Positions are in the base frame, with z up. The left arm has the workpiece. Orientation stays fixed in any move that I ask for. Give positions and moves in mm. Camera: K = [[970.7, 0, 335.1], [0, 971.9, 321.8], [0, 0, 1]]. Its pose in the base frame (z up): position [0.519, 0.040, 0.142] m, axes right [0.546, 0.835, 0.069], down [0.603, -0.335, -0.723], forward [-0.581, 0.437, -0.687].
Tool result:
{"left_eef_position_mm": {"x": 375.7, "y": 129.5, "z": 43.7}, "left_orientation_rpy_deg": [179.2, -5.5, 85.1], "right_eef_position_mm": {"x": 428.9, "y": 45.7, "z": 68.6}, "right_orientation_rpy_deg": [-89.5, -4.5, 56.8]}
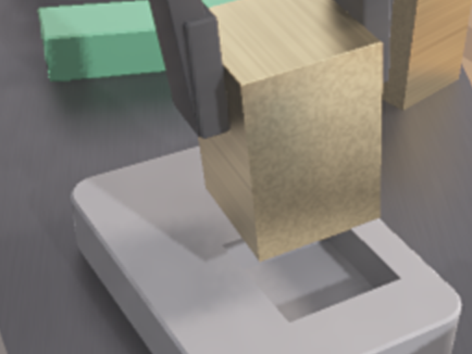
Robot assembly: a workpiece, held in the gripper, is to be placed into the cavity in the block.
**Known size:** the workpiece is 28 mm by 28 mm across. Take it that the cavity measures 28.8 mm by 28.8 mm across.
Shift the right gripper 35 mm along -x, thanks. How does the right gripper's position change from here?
{"x": -35.0, "y": 0.0, "z": 0.0}
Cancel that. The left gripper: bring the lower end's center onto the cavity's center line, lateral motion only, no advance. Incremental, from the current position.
{"x": 6.5, "y": 1.8, "z": 0.0}
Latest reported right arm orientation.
[-89.5, -4.5, 56.8]
